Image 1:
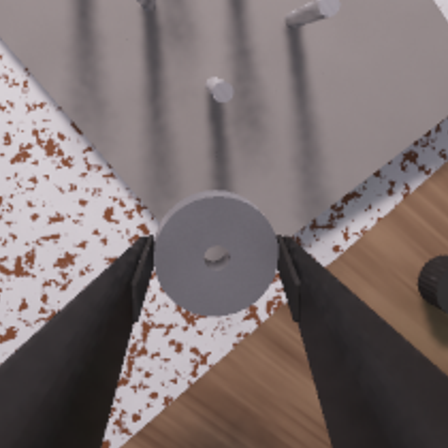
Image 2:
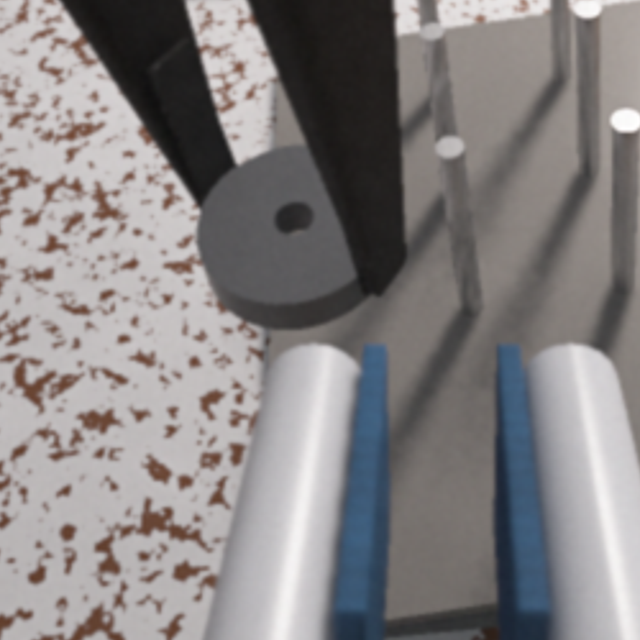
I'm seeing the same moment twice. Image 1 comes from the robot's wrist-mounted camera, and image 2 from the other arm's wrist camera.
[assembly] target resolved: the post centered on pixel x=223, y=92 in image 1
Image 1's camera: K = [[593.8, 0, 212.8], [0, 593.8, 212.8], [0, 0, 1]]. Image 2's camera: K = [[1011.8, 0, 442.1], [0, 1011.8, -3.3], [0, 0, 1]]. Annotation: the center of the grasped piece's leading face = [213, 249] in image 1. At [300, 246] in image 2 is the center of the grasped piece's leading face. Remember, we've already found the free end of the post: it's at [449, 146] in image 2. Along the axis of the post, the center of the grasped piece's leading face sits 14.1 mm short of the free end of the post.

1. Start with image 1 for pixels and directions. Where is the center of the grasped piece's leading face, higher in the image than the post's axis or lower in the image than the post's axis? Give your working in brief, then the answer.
Leading end at [213, 249], post at [223, 92]
Gap along the axis ≈ 14.1 mm
Pushed straight on, it lands at [211, 235]
Its miss has a component of 142.8 px toward the bottom of the picture
Scale that way ≈ 3.3 px/mm
Offset = 142.8 / 3.3 = 43.3 mm
Answer: lower

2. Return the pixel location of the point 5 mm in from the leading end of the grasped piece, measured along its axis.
[215, 254]

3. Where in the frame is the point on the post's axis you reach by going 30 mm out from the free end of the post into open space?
[230, 97]

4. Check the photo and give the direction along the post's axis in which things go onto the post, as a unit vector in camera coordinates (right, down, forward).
[-0.05, -0.24, 0.97]

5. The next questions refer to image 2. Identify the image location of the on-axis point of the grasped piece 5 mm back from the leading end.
[296, 229]

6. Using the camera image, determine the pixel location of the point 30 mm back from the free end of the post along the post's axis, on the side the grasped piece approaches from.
[435, 43]

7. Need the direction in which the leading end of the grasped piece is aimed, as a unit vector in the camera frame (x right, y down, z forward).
[0.04, 0.76, 0.65]

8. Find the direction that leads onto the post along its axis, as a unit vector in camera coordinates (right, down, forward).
[0.10, 0.77, 0.63]

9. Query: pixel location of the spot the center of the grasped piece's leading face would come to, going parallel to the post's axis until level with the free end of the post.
[314, 292]
